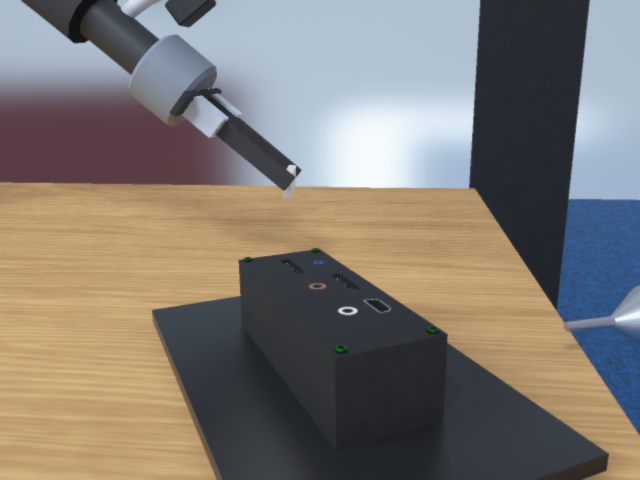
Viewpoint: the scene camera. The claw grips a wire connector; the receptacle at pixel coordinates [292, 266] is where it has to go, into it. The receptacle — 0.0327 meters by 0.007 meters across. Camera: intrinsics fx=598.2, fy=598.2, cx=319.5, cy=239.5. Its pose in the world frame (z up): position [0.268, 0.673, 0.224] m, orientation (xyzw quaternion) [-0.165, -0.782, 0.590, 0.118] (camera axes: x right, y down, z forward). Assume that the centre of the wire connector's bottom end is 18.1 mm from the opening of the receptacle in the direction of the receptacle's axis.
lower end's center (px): (289, 192)
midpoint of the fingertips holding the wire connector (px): (293, 180)
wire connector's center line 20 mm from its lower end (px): (290, 172)
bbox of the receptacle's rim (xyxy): [280, 259, 306, 273]
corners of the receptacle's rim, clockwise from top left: (280, 260), (289, 259), (306, 272), (296, 273)
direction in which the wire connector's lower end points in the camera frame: [-0.05, 0.91, 0.42]
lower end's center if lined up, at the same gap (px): (292, 241)
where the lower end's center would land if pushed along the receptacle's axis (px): (289, 210)
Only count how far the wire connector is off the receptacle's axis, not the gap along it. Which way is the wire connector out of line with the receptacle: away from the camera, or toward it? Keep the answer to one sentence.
It is out of line away from the camera.
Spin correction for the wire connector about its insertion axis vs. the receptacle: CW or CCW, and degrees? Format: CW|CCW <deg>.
CCW 30
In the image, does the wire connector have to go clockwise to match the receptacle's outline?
No.
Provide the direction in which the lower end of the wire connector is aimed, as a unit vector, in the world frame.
[-0.01, -0.16, -0.99]
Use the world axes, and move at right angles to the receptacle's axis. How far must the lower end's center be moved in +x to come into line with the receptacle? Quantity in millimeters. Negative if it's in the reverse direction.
59.4
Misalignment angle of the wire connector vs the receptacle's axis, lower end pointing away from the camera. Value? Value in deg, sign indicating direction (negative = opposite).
9
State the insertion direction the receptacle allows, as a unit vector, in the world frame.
[0.00, 0.00, -1.00]
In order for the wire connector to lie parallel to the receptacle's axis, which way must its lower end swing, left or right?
right
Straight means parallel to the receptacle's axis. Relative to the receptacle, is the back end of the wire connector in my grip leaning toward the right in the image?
Yes
